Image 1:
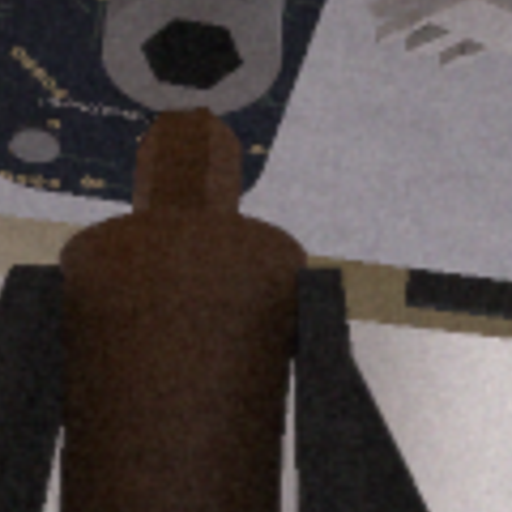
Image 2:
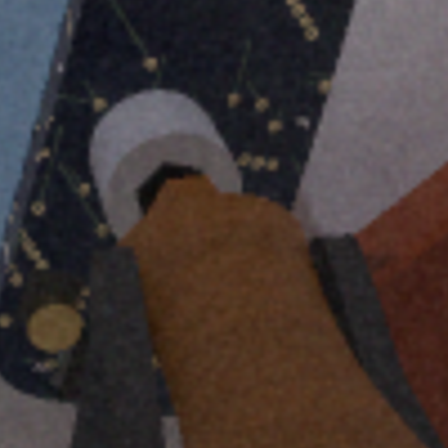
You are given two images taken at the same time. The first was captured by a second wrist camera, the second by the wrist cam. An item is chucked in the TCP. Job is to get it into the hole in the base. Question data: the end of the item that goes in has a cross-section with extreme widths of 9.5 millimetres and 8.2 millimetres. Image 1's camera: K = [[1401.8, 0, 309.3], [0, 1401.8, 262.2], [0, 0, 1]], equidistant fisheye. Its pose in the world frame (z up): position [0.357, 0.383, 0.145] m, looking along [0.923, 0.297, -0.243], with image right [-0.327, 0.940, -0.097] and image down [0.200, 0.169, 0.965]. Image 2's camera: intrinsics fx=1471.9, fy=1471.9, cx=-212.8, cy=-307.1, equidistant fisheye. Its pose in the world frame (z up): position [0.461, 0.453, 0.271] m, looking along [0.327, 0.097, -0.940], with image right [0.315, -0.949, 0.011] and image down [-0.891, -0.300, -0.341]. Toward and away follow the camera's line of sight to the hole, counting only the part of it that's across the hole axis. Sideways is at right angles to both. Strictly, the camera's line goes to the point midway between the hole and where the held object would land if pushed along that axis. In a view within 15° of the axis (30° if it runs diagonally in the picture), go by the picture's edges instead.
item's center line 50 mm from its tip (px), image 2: [285, 429]
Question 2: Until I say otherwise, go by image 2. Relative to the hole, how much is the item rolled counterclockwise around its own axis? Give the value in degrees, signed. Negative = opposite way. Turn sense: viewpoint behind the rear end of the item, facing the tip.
17.8
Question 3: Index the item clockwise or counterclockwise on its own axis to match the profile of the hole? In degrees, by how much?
clockwise, 17.8°
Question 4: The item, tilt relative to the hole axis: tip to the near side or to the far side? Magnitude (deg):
0.0°
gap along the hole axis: 8 mm
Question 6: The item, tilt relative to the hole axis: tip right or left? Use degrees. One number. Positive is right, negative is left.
0.0
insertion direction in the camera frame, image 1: [-0.01, -0.80, 0.60]
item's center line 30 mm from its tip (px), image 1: [173, 419]
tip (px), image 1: [190, 133]
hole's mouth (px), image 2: [173, 197]
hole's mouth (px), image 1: [191, 55]
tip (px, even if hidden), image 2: [185, 204]
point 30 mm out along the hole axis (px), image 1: [174, 320]
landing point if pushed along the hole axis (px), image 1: [194, 72]
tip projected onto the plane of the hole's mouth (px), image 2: [173, 179]
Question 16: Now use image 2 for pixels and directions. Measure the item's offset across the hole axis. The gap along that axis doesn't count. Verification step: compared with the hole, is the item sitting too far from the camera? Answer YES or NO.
NO
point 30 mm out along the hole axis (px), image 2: [222, 309]
